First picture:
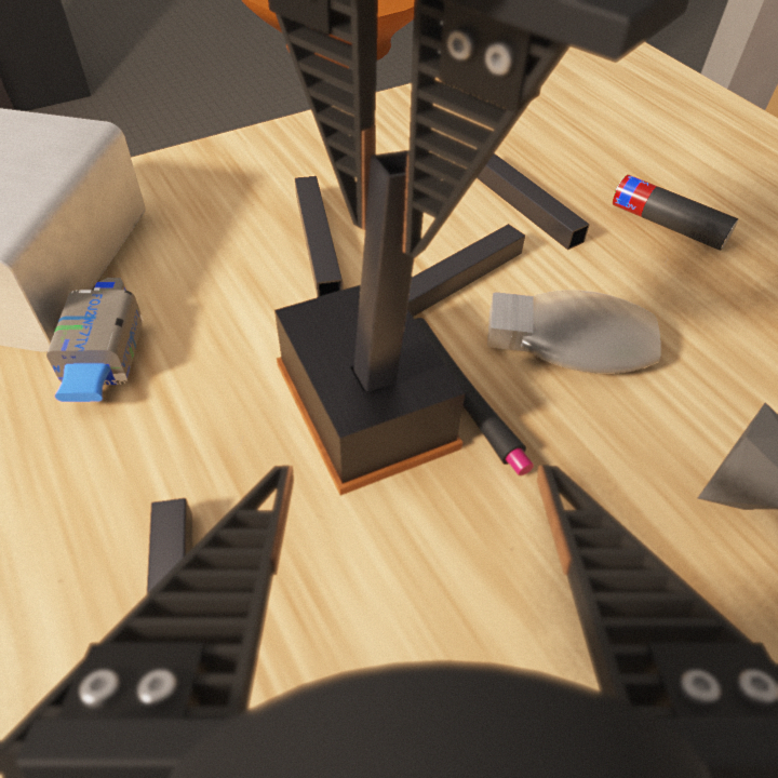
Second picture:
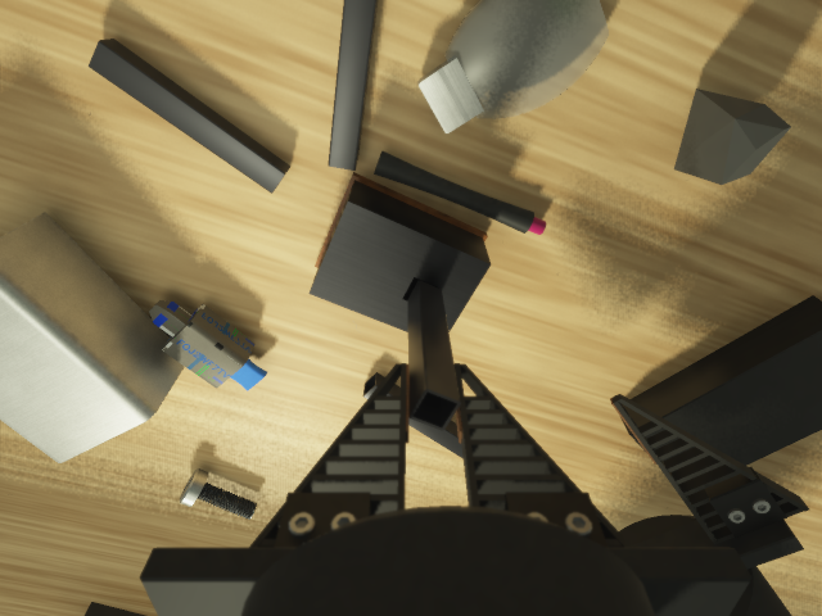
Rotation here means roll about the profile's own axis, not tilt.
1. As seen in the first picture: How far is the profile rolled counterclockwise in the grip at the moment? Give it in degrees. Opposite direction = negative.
-26
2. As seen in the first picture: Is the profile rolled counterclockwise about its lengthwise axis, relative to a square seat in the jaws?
No
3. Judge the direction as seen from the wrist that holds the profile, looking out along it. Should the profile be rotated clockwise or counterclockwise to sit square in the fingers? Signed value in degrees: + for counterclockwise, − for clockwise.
26
